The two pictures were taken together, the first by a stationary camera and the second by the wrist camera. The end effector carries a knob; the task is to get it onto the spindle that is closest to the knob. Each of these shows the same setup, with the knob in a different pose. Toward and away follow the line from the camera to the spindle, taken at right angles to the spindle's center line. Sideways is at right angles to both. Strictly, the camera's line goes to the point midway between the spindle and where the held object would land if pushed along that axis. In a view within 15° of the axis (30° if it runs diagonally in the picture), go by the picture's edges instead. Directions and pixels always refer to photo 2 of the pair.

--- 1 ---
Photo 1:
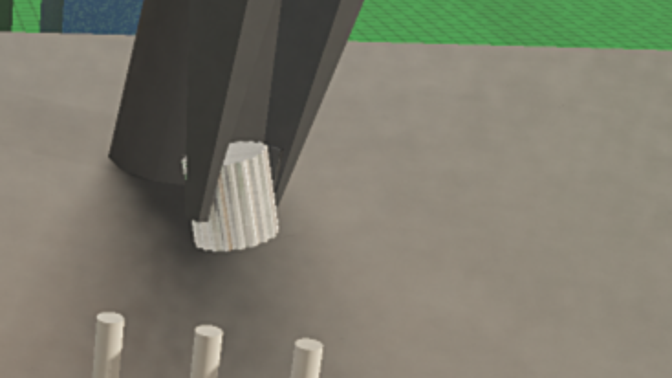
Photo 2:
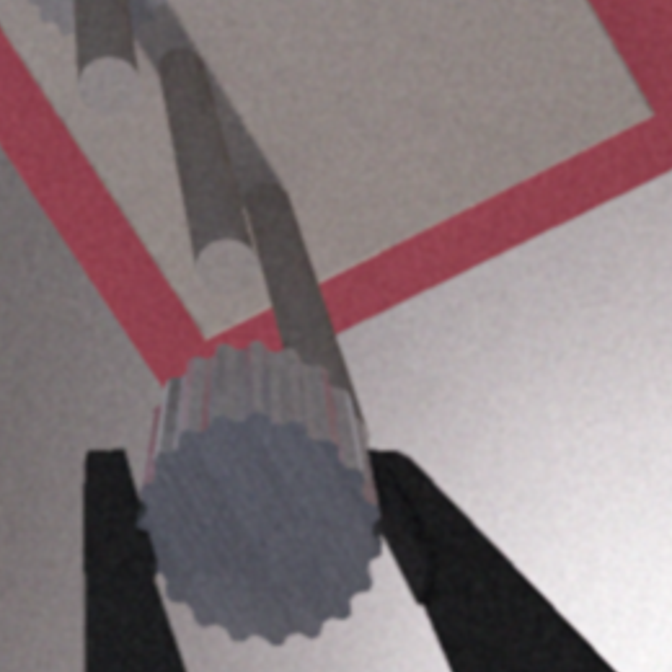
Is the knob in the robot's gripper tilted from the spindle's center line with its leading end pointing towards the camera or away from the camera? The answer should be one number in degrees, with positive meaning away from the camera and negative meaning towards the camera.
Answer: 14

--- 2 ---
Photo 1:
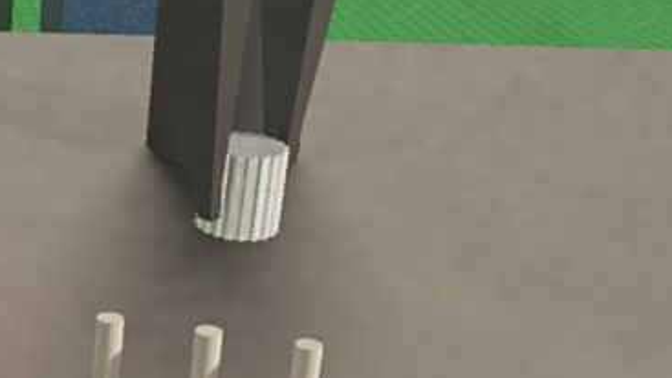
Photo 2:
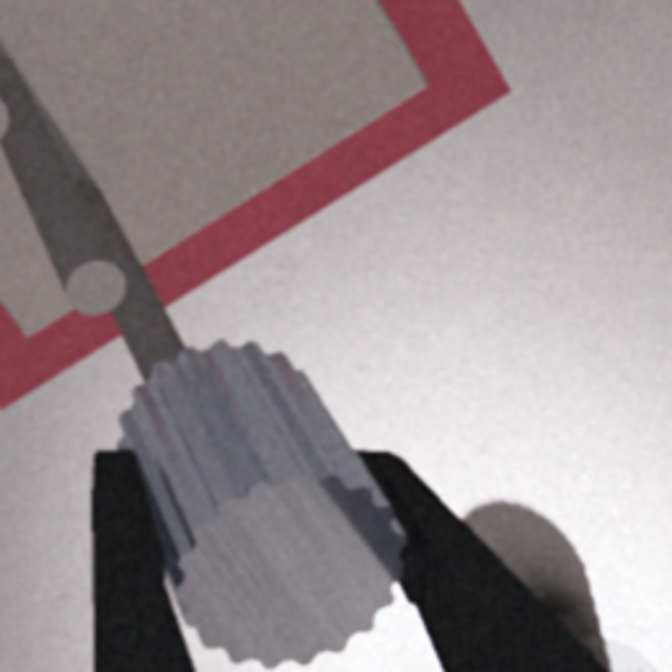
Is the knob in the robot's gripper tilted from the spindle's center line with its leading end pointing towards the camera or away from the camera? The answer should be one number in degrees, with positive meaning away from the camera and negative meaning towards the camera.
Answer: -1
